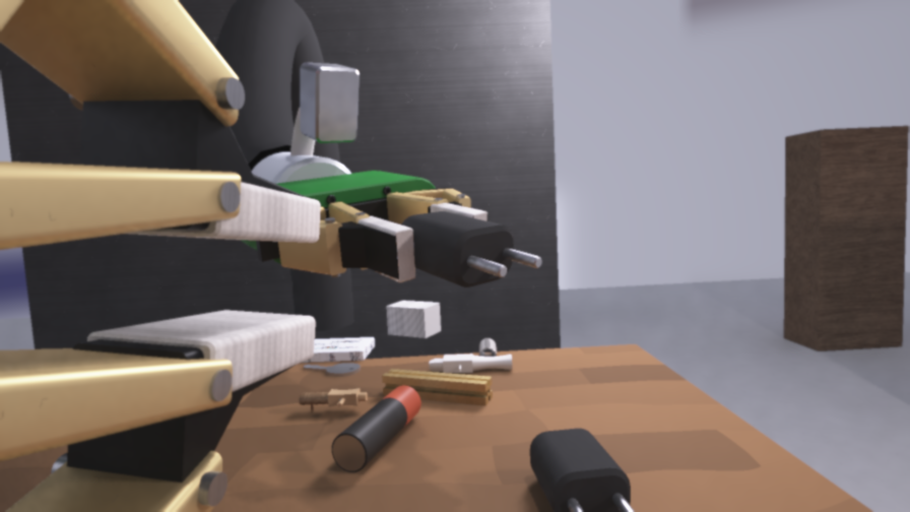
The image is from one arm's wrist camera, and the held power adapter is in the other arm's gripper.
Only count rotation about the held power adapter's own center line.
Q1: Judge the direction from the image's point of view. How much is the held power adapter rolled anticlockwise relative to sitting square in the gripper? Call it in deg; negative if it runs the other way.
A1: -3
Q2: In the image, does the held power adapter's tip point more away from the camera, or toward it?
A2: toward
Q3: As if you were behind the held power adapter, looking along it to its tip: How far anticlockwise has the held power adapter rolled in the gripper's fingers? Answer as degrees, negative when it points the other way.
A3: 3
